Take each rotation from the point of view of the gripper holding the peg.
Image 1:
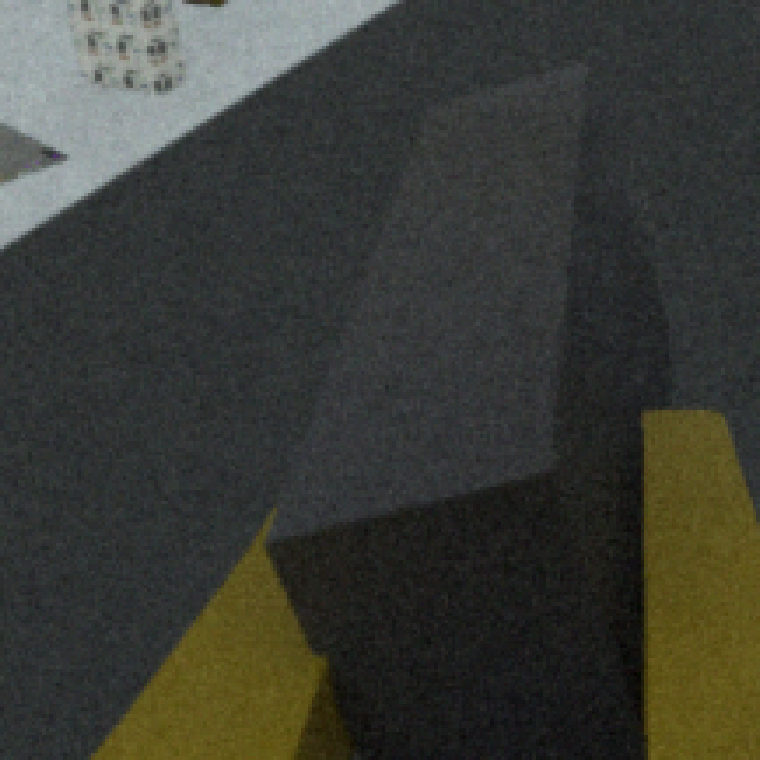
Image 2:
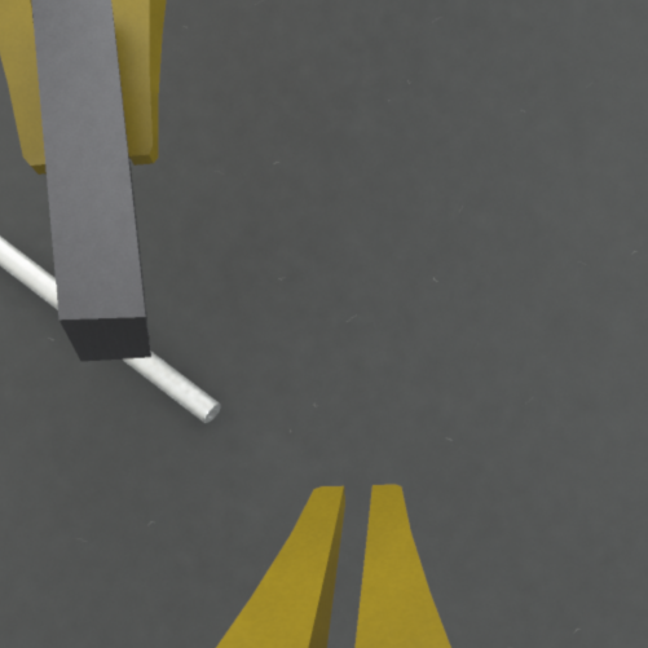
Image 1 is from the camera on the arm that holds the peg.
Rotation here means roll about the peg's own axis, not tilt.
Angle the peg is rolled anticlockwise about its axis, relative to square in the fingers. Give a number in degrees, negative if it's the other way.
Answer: 14

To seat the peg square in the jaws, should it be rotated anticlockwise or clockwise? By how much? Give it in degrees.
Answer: 14° clockwise

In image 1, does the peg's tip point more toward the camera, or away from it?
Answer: away
